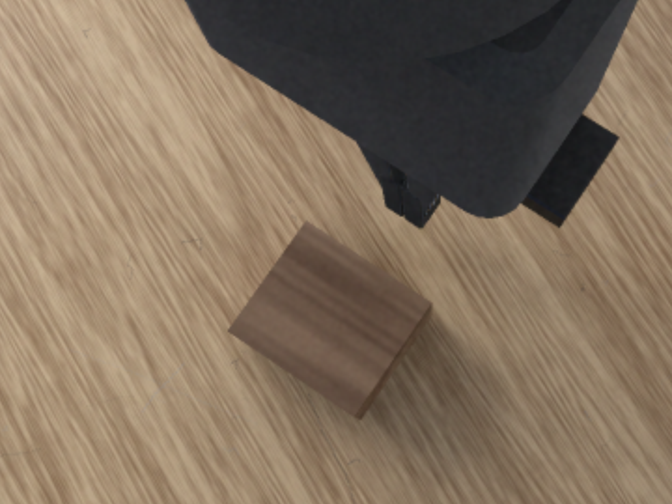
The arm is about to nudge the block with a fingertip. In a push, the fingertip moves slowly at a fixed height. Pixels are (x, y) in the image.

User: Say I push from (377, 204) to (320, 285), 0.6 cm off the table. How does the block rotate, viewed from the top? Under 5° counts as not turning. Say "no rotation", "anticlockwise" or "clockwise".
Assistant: anticlockwise
